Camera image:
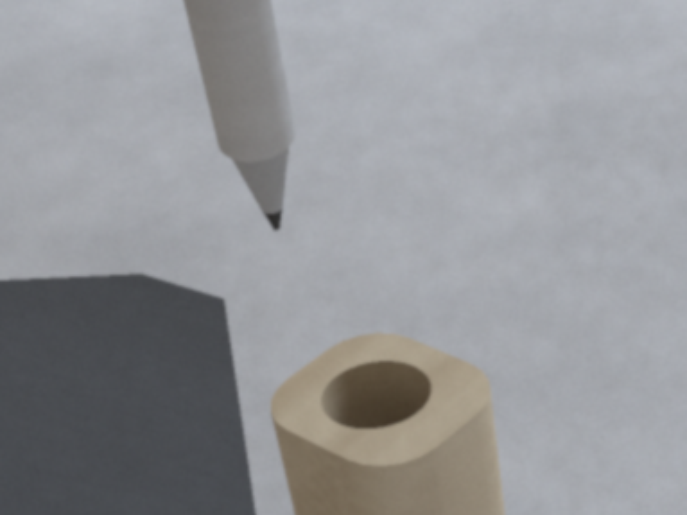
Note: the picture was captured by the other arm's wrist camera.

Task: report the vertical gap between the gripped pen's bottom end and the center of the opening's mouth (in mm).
35.6 mm
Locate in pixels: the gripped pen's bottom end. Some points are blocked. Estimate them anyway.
(276, 228)
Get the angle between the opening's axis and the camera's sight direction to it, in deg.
54 degrees
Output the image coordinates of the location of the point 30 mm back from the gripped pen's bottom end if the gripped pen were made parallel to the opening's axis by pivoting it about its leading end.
(235, 32)
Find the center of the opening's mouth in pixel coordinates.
(376, 394)
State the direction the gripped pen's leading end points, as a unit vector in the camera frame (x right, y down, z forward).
[0.12, 0.63, 0.77]
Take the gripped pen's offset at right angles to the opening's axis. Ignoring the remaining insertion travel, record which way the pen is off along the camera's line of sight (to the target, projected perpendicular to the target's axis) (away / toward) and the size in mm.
Toward, 4.0 mm
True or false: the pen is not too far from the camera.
True
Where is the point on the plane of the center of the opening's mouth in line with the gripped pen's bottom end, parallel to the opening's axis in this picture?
(316, 420)
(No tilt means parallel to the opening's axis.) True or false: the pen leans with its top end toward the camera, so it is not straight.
True
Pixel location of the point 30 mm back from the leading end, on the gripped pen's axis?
(238, 52)
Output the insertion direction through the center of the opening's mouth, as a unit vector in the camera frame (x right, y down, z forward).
[0.14, 0.75, 0.65]
